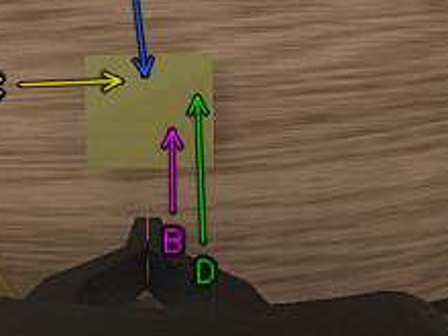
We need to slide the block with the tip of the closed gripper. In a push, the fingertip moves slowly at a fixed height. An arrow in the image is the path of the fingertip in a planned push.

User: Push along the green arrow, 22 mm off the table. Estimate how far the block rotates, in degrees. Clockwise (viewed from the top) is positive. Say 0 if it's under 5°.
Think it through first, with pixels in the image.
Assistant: The push goes from (203, 242) to (197, 97).
In the image, it goes mostly up.
The center of mass is at (149, 108).
The push's line passes right of the center of mass.
Pushing up, right of the center of mass, turns it counterclockwise.
Answer: -46
